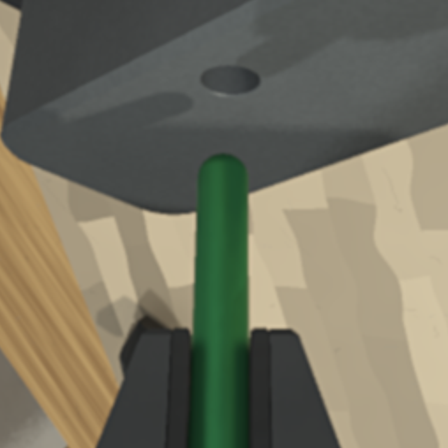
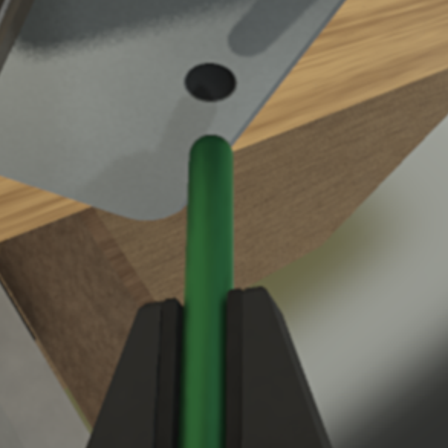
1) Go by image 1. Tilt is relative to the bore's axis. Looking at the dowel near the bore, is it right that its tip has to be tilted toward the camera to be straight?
Yes

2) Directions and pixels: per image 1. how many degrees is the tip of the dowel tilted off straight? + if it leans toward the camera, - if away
-9°
